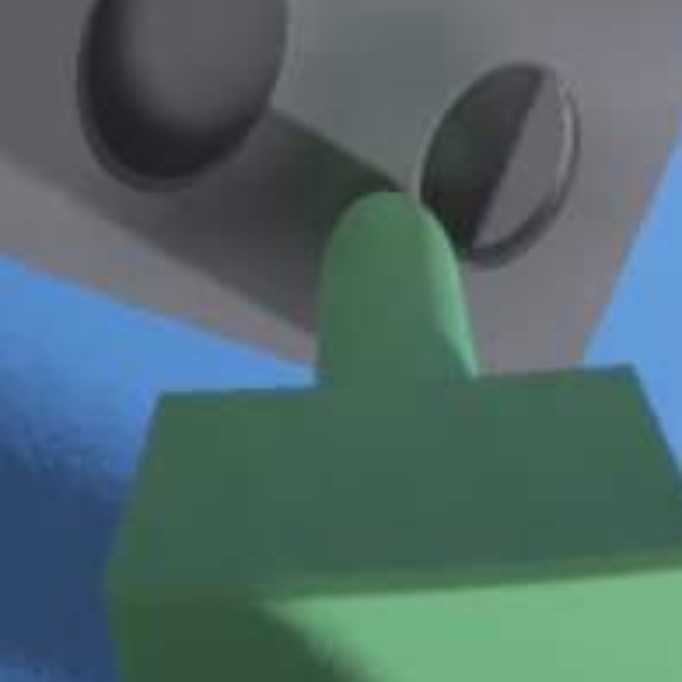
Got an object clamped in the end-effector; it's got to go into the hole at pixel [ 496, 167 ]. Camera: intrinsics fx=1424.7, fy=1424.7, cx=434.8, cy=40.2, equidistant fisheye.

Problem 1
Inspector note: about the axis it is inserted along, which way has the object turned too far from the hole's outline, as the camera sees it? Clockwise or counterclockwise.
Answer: counterclockwise

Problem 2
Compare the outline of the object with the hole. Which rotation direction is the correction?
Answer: Clockwise

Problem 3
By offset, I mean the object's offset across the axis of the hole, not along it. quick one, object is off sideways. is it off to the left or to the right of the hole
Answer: to the left

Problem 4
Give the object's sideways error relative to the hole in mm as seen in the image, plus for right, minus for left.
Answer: -15.8 mm

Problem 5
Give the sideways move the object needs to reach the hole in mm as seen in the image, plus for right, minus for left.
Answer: +15.8 mm

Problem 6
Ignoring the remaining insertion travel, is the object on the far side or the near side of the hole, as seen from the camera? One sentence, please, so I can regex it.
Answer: It is on the far side.
